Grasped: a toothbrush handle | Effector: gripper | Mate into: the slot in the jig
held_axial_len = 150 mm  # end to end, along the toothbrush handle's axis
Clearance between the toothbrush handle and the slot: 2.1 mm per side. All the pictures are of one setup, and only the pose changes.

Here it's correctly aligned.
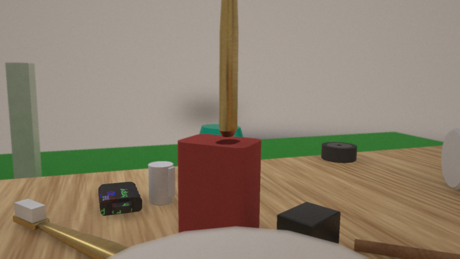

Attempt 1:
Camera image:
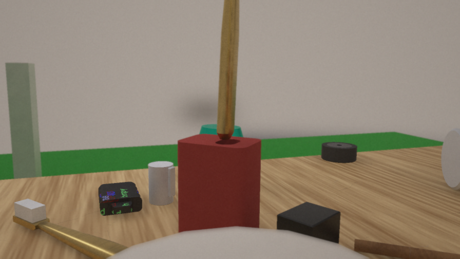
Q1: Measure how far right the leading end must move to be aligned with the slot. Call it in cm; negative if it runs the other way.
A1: 0.18
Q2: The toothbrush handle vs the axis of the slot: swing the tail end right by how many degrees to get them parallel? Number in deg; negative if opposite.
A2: -2
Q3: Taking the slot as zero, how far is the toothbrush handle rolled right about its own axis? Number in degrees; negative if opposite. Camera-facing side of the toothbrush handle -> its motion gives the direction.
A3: 6
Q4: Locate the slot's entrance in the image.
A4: (228,141)
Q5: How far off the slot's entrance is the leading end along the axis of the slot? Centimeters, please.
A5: 0.23 cm

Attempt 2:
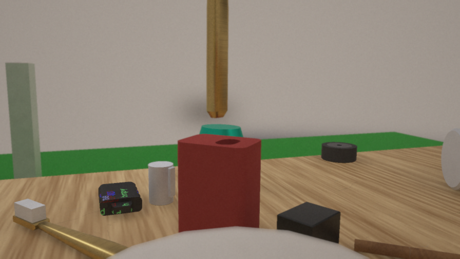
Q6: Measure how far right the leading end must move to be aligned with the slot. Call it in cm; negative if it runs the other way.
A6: 0.67
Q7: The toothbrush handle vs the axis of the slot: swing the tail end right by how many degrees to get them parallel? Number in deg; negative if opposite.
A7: 0
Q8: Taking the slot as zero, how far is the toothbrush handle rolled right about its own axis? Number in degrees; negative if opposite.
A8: -13
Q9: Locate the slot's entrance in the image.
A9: (228,141)
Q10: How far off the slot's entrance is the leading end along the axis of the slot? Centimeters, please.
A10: 1.58 cm

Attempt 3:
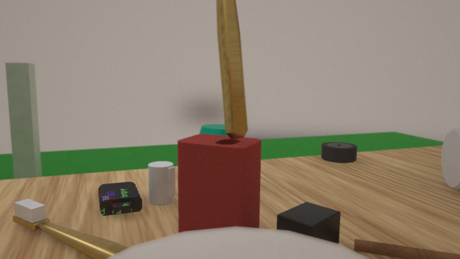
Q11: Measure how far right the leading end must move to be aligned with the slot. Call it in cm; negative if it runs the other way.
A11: -0.56
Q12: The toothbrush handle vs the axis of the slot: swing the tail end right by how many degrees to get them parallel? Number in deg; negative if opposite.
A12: 5
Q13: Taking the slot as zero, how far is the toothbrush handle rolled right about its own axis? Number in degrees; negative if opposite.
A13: -32
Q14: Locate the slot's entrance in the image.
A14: (228,141)
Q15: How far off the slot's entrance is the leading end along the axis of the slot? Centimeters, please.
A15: 0.31 cm

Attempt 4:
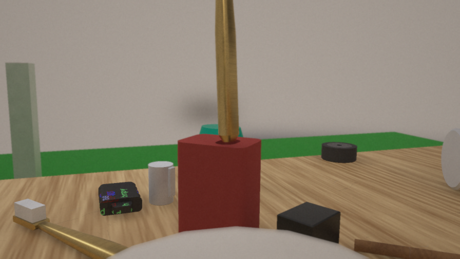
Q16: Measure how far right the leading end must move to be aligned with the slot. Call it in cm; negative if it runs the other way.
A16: -0.06
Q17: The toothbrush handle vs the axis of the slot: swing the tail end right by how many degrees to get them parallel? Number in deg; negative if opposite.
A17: 2
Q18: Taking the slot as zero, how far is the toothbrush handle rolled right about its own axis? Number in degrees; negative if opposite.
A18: -9
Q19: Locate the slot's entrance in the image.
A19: (228,141)
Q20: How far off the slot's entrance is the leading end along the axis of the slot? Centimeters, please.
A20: 0.25 cm

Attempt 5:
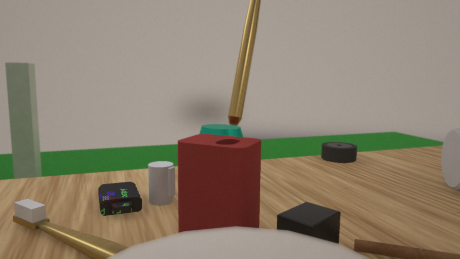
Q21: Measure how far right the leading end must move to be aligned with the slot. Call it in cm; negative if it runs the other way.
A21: -0.33
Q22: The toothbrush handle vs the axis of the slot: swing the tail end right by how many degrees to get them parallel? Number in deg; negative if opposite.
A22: -9
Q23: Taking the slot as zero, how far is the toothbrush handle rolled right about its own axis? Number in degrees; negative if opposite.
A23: 24
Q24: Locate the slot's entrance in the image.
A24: (228,141)
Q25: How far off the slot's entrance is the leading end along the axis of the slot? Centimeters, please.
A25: 0.97 cm

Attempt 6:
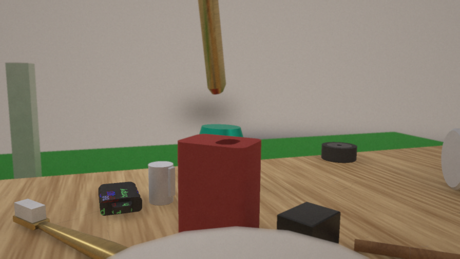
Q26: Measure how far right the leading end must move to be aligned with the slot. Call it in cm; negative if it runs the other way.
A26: 0.65
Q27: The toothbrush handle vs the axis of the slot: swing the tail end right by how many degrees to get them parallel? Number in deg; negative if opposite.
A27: 6
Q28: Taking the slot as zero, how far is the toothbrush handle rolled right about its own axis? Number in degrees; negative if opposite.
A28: 4
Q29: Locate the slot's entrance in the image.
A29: (228,141)
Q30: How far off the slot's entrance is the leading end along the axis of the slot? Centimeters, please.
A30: 3.02 cm

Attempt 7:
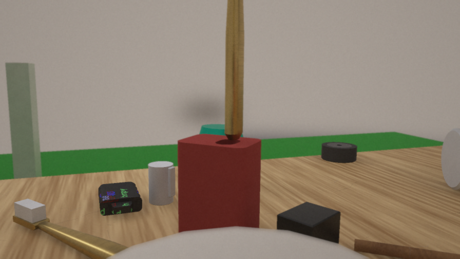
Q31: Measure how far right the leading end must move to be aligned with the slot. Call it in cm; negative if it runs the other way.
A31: -0.35
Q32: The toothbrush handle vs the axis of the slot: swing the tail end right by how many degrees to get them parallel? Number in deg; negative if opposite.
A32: 0
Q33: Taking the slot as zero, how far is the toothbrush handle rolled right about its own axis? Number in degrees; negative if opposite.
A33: 0
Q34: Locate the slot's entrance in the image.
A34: (228,141)
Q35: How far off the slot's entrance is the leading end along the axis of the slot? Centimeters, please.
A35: 0.17 cm
